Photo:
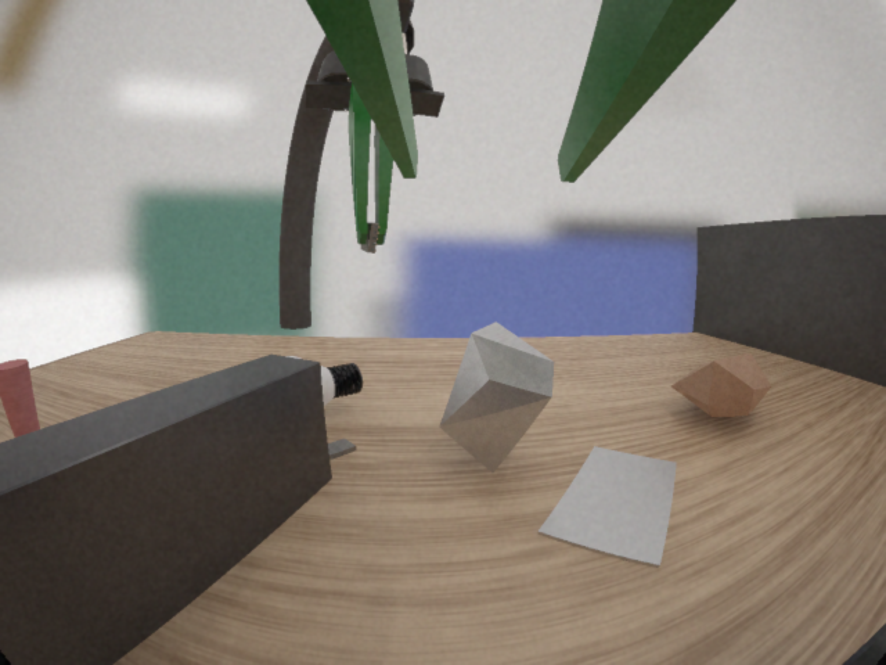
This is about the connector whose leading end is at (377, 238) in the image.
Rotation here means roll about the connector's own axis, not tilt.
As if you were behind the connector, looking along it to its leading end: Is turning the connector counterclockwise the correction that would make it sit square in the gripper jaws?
No
